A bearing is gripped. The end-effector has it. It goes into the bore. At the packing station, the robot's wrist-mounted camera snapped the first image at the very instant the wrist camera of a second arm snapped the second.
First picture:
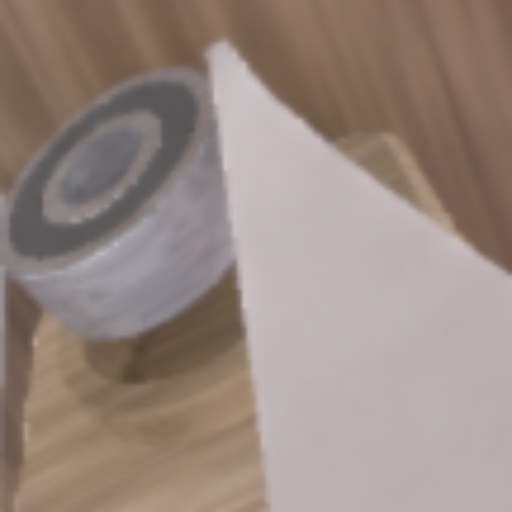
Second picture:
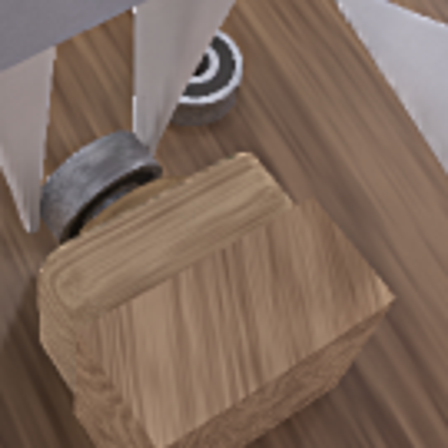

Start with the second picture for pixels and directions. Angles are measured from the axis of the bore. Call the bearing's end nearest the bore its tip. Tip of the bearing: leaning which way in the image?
Right

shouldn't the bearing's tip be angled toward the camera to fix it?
yes

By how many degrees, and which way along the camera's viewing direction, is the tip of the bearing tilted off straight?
7° away from the camera

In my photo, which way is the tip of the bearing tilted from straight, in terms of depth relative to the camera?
Away from the camera
